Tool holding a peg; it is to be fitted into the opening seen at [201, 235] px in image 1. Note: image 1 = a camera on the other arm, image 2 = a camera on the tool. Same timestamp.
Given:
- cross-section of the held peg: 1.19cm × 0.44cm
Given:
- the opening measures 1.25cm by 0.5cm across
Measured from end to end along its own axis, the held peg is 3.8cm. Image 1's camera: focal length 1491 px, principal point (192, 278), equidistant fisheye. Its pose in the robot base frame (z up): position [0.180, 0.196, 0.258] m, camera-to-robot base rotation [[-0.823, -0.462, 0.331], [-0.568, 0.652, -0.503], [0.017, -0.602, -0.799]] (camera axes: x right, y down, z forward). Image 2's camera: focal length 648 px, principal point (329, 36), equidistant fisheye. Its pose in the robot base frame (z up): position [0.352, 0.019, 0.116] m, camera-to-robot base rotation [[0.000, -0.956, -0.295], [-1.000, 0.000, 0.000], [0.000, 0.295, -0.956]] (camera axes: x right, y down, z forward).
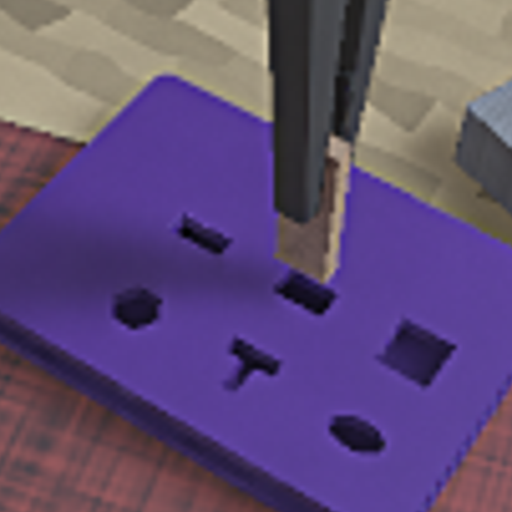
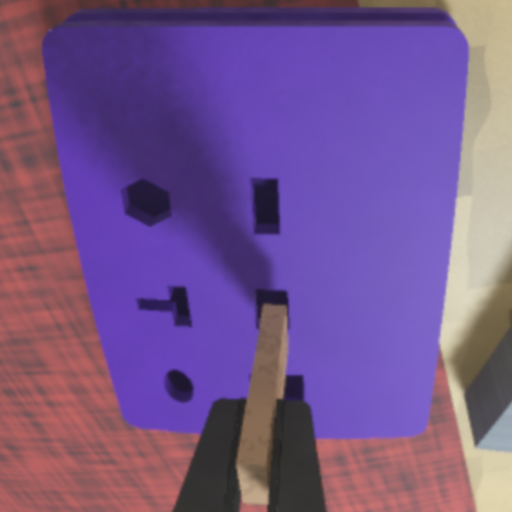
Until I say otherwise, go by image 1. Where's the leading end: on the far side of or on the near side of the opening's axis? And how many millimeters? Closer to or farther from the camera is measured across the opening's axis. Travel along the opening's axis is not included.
Near side, 11 mm

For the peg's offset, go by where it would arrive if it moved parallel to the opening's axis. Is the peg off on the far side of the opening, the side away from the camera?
No

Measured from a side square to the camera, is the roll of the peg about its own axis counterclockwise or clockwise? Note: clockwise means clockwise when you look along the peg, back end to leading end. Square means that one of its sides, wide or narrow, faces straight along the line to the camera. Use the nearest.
Clockwise

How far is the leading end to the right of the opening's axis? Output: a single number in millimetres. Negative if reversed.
22
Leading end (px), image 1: (305, 263)
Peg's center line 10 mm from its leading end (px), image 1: (308, 233)
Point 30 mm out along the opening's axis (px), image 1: (204, 139)
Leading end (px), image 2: (276, 327)
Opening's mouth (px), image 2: (265, 207)
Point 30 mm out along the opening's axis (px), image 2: (248, 312)
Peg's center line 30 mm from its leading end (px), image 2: (259, 445)
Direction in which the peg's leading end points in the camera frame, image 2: [0.03, -0.29, 0.96]
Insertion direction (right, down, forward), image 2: [0.00, -0.29, 0.96]
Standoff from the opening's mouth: 7 mm
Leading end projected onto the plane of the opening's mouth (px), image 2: (278, 305)
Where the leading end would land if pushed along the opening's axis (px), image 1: (302, 284)
